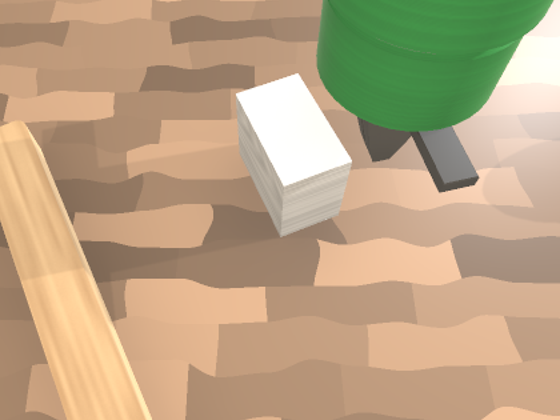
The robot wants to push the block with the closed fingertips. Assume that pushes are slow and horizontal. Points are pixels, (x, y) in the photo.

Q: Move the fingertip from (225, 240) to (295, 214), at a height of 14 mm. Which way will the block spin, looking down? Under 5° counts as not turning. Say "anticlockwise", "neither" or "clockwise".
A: anticlockwise
